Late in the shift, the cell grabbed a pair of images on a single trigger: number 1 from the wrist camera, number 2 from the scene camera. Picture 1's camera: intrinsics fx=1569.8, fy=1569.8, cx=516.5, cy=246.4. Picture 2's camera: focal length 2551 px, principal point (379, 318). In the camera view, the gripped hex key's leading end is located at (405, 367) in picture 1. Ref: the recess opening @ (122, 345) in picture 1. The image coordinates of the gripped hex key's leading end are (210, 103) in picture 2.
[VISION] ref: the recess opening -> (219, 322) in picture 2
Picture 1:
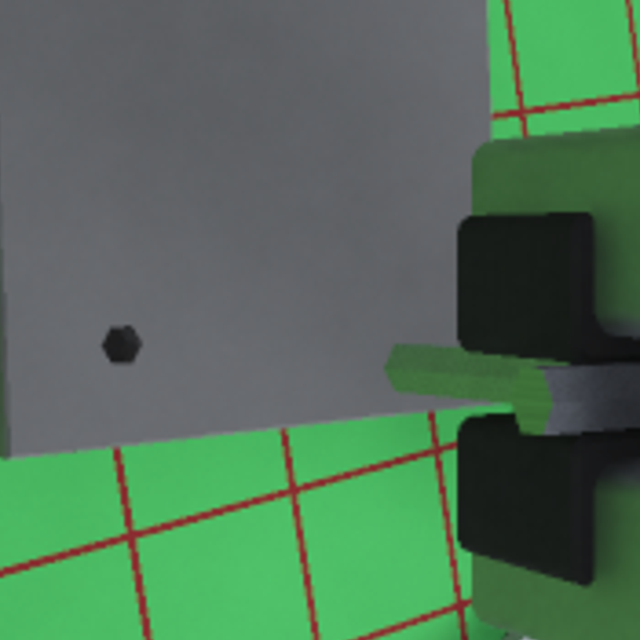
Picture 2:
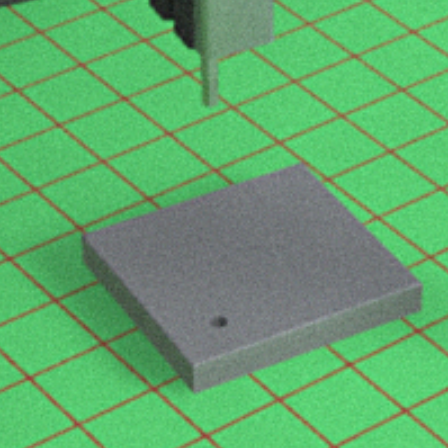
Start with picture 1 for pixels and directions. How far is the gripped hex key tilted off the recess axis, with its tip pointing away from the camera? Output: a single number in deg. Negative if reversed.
0

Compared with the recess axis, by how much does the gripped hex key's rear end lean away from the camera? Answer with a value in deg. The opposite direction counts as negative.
0

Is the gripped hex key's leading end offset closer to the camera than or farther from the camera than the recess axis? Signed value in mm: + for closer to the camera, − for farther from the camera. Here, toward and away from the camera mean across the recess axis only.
0

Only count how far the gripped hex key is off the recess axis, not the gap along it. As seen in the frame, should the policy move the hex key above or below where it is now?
Below

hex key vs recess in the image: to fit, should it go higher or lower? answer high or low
low

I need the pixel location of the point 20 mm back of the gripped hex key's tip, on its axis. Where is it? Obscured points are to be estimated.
(535, 377)

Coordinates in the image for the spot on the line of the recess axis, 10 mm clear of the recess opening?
(152, 348)

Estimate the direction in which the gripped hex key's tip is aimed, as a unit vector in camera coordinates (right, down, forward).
[-0.56, 0.02, 0.83]

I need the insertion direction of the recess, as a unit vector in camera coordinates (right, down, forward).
[-0.56, 0.01, 0.83]

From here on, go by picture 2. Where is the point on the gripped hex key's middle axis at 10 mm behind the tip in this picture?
(209, 69)

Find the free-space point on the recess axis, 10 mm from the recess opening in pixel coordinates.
(218, 292)

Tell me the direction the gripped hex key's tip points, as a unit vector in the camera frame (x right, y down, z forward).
[-0.01, 0.79, 0.61]

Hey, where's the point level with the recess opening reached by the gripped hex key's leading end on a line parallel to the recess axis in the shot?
(216, 319)

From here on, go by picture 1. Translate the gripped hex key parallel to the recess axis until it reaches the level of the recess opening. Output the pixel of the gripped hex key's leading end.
(121, 336)
